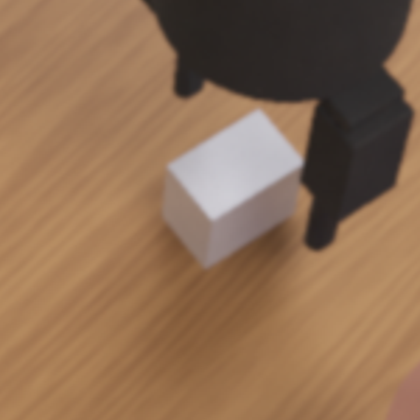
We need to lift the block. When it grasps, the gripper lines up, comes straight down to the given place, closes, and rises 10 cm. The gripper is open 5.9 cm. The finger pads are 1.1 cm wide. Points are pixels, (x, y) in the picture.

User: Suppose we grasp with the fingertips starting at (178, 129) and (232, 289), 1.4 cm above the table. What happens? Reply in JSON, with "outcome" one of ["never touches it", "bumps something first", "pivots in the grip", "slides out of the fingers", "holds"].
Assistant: {"outcome": "holds"}
